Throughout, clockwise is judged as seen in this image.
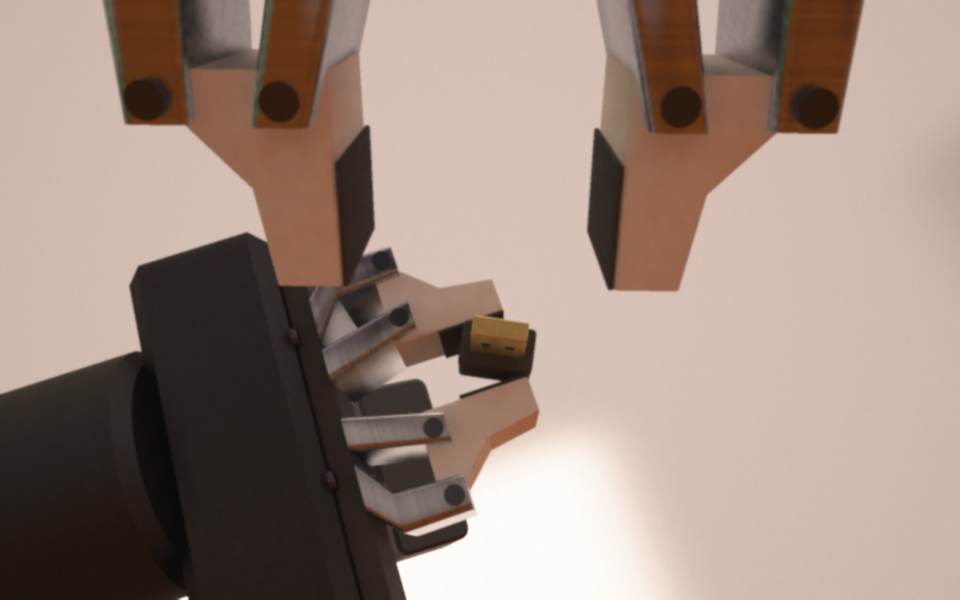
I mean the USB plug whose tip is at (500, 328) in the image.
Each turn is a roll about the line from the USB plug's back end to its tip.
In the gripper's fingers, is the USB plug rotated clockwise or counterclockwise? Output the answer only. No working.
clockwise
